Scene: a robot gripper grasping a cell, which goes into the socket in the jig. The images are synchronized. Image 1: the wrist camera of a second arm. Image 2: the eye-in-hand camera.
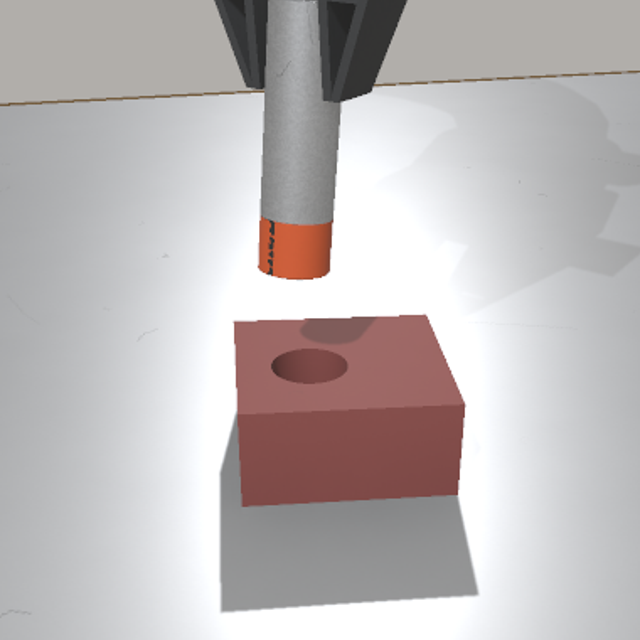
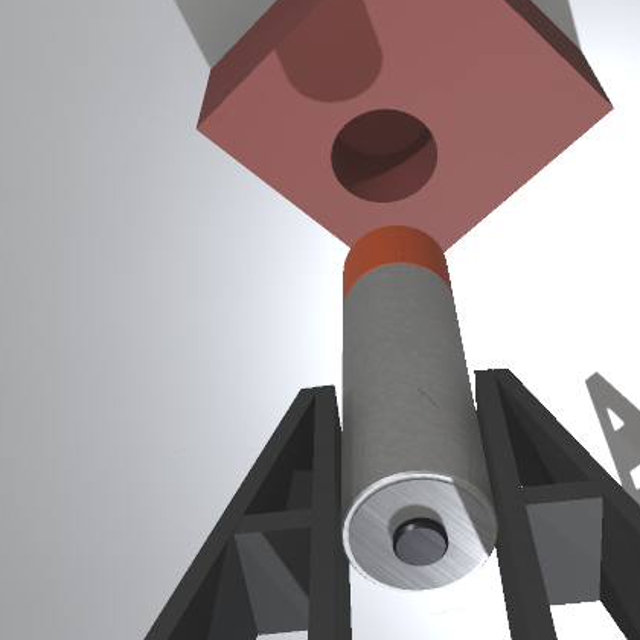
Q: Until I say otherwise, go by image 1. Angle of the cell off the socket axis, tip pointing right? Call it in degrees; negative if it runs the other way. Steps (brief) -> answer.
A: Tip at (293, 270)
30 mm back along its center line: (302, 114)
If it were straight, that would be at (291, 117)
The difference has a component of 10.8 px right
At about 5.39 px/mm, that's 10.8 / 5.39 = 2.0 mm
Its rear end leans asin(2.0 / 30) = 4° that way, so its tip points left
Answer: -4
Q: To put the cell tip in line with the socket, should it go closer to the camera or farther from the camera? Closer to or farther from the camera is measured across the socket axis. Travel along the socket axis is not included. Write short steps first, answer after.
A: Image 1: tip at (293, 270), socket at (309, 365)
Image 2: tip at (395, 271), socket at (384, 157)
Let g be the gap along the axis, d the offset away from image 1's camera, and s the offset to the right in image 1
s ≈ -3.0 mm
In image 1 it looks 18.9 mm out along the axis: 0.89 g + 0.46 d = 18.9
In image 2 it looks 15.6 mm out along the axis: 0.49 g - 0.7 d - 0.52 s = 15.6
Solving: g = 23.2 mm, d = -3.8 mm
Answer: farther
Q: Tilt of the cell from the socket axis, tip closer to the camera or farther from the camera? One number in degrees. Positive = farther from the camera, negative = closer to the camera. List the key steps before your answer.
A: If it were straight, the cell would be seen about 68° from end-on
It's seen about 74° from end-on
Its rear end leans 74 - 68 = 6° farther from the camera, so its tip points closer to the camera
Answer: -6
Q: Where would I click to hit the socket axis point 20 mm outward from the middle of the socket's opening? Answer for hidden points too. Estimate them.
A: (308, 278)
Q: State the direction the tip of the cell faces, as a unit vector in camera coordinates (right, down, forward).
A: [-0.08, 0.91, 0.42]
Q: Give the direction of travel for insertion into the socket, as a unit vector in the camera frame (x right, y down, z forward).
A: [-0.01, 0.86, 0.51]
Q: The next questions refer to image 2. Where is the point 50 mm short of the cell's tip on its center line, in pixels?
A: (419, 536)
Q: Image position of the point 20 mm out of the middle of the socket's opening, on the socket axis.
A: (391, 227)
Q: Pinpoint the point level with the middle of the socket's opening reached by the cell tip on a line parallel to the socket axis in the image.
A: (386, 184)
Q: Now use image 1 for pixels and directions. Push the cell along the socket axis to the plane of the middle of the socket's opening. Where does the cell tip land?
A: (295, 374)
